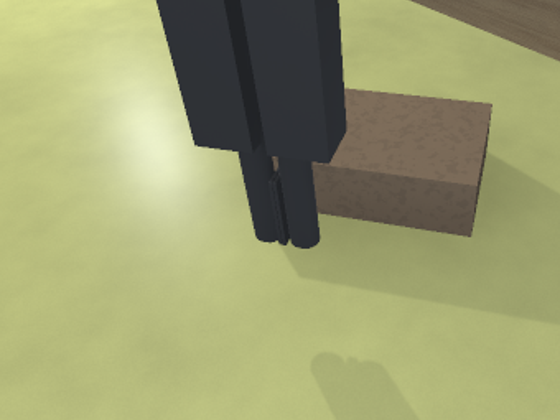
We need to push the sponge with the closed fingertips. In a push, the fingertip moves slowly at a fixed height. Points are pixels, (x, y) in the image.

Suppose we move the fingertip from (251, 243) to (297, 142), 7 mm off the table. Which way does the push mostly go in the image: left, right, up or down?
up

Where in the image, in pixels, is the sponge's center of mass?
(375, 152)

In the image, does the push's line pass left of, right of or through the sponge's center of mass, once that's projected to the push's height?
Left of it

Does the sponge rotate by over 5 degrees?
Yes.
